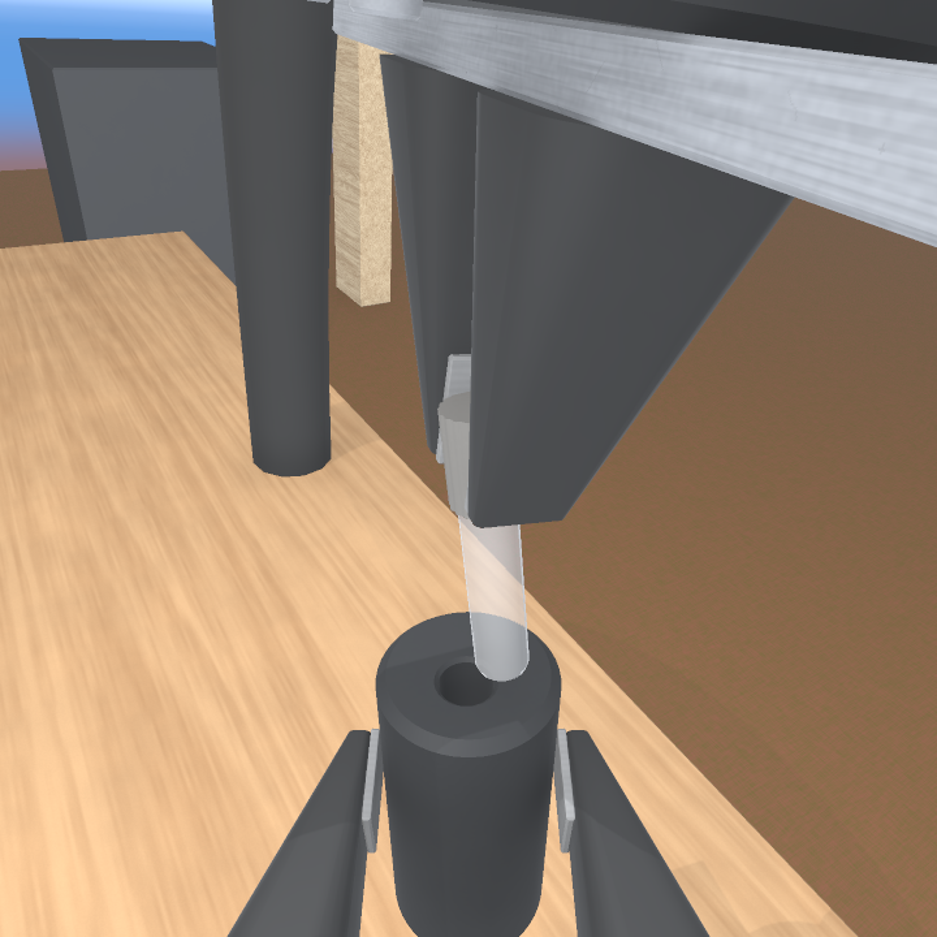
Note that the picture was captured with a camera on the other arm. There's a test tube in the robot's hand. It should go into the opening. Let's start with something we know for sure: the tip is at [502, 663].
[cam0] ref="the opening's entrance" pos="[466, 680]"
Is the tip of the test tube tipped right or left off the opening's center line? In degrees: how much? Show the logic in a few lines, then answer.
Tip at [502, 663]
20 mm back along its center line: [492, 553]
If it were straight, that would be at [506, 560]
The difference has a component of 13.8 px left
At about 7.37 px/mm, that's 13.8 / 7.37 = 1.9 mm
Its back end leans asin(1.9 / 20) = 5° that way, so its tip points right
Final answer: Right, 5°

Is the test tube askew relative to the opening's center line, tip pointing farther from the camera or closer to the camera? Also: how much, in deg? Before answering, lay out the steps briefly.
Tip at [502, 663]
20 mm back along its center line: [492, 553]
If it were straight, that would be at [506, 560]
The difference has a component of 6.8 px farther from the camera
At about 4.74 px/mm, that's 6.8 / 4.74 = 1.4 mm
Its back end leans asin(1.4 / 20) = 4° that way, so its tip points closer to the camera
Final answer: Closer, 4°

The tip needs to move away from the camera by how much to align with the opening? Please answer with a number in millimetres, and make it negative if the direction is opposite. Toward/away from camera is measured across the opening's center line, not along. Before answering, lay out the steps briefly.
Tip at [502, 663], opening at [466, 680]
Gap along the axis ≈ 6.4 mm
Pushed straight in, it lands at [501, 692]
Its miss has a component of 11.2 px closer to the camera
Scale that way ≈ 5.06 px/mm
Offset = 11.2 / 5.06 = 2.2 mm
Final answer: +2.2

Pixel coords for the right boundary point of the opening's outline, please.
[494, 681]

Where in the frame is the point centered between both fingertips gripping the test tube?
[491, 483]

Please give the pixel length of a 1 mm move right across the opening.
6.4

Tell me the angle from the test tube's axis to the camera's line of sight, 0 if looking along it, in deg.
47°

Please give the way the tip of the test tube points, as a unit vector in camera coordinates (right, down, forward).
[0.09, 0.87, 0.48]
